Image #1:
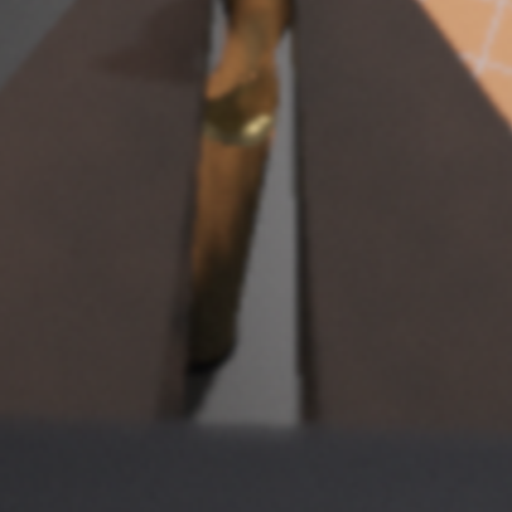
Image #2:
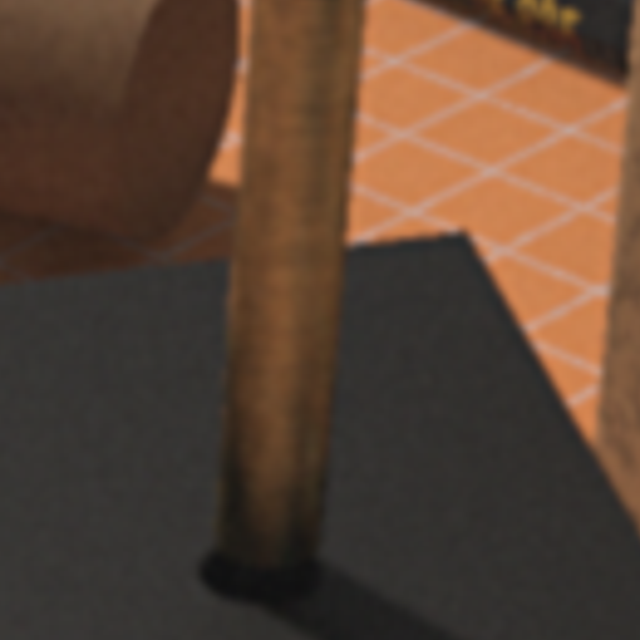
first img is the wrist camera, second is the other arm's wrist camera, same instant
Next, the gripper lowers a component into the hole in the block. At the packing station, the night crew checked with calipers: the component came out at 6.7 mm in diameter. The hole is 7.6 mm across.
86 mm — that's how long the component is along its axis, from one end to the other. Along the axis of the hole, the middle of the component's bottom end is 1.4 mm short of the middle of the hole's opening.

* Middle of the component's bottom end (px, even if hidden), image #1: (199, 329)
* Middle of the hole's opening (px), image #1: (195, 334)
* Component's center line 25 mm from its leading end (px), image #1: (221, 194)
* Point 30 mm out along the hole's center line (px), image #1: (205, 164)
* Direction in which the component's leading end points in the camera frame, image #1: [-0.10, 0.64, 0.76]
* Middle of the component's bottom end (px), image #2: (267, 549)
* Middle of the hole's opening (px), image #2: (262, 570)
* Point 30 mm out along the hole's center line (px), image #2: (280, 133)
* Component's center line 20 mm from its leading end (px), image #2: (289, 258)
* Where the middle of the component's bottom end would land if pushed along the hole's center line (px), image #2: (266, 568)
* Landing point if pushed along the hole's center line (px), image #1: (199, 336)
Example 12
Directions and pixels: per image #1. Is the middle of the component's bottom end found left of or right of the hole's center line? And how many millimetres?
0.3 mm right
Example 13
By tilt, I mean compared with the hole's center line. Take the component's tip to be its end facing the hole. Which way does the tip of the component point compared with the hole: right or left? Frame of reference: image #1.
Left
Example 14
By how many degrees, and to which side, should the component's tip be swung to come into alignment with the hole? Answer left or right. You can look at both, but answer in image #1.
2 degrees, right
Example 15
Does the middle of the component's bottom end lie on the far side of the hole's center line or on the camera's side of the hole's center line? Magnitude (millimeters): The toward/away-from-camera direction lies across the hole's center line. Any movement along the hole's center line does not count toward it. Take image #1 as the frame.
0.1 mm to the camera's side
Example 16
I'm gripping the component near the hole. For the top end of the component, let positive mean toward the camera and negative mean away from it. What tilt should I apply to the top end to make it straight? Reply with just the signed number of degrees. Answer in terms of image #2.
2
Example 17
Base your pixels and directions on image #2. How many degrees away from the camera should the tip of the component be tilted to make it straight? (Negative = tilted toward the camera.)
2°
